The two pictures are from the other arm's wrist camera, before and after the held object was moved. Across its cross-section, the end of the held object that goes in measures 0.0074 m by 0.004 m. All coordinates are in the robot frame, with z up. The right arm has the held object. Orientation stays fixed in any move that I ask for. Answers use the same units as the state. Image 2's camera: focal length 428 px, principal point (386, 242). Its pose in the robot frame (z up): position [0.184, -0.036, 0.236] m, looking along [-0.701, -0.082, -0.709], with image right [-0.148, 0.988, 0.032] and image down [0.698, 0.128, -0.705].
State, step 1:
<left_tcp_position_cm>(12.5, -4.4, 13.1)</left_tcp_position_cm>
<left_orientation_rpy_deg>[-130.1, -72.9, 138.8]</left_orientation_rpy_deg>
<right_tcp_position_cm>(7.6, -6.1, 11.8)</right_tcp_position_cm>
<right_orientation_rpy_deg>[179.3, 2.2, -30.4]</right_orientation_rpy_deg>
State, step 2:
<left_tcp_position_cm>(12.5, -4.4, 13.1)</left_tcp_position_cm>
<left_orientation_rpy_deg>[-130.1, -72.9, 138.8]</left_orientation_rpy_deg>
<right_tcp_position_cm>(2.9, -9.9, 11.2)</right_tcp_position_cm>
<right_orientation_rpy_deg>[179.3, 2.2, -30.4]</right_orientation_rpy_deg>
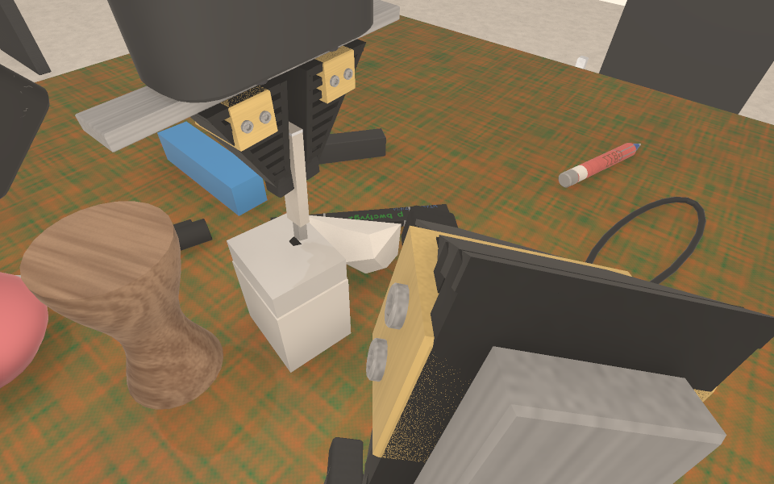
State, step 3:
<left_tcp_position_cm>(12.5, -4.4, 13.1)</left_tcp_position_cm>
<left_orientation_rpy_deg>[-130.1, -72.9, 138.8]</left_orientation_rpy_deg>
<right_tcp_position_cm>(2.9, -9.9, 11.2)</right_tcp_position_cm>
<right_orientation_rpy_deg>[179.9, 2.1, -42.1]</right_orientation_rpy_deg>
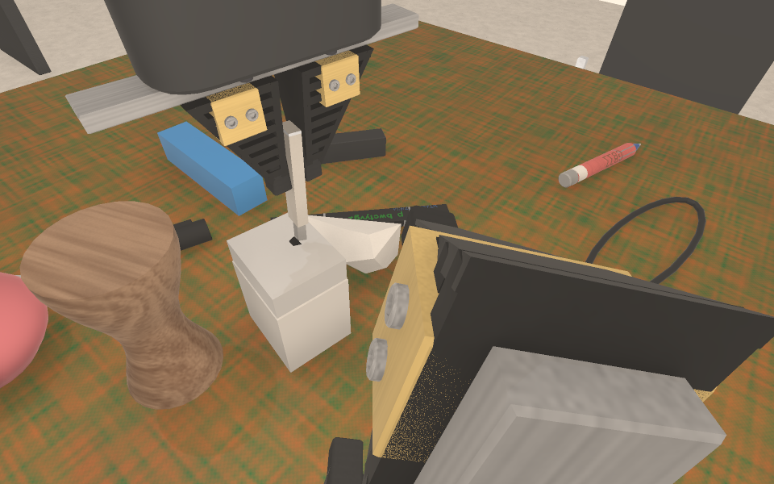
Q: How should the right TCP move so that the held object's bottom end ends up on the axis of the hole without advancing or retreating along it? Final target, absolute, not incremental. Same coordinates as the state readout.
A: (2.7, -10.4, 11.2)

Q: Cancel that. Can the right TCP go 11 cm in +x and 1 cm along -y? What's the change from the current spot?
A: (11.0, -1.0, 0.0)
